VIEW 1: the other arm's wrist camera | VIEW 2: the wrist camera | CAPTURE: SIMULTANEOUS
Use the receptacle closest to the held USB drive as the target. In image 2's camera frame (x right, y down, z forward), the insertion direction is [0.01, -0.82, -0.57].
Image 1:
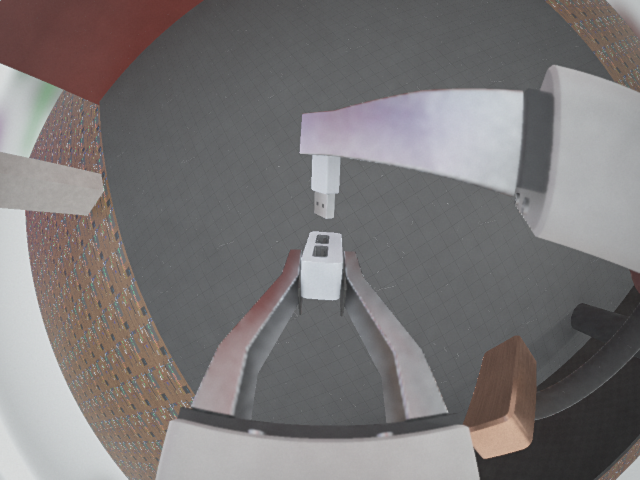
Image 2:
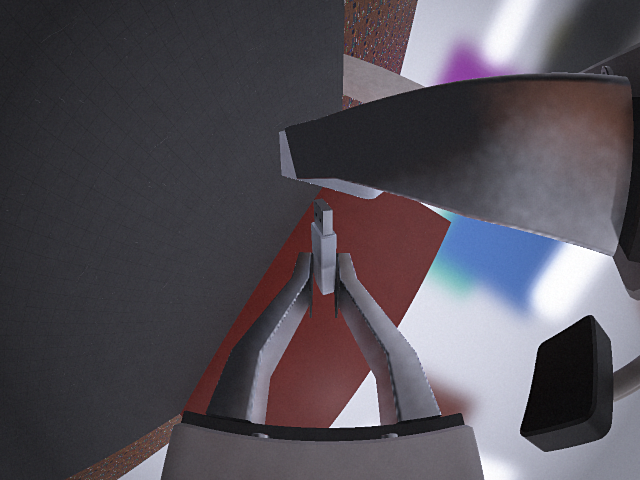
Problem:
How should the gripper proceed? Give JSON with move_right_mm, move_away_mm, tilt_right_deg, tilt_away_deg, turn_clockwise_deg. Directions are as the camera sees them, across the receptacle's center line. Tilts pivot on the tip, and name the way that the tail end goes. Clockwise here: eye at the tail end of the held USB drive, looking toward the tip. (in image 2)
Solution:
{"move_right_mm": -2.2, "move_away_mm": 1.6, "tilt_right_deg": -1, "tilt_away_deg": 0, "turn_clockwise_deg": 34}

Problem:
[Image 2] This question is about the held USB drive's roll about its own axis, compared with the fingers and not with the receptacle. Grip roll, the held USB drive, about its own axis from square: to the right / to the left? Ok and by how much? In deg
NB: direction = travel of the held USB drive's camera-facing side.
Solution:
Right, 21 deg
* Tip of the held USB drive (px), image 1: (323, 215)
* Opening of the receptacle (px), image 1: (322, 239)
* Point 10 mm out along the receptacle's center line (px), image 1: (323, 220)
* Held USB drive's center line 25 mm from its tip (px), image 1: (325, 164)
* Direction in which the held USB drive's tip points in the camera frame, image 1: [-0.04, 0.93, 0.36]
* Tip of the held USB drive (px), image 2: (322, 204)
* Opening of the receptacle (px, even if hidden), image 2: (317, 173)
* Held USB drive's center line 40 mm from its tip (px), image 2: (324, 274)
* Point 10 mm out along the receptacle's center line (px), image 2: (317, 195)
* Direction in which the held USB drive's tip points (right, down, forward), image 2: [-0.02, -0.82, -0.58]
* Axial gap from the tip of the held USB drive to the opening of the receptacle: 1.33 cm
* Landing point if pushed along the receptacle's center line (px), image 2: (322, 175)
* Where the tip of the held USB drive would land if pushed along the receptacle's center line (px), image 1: (322, 240)
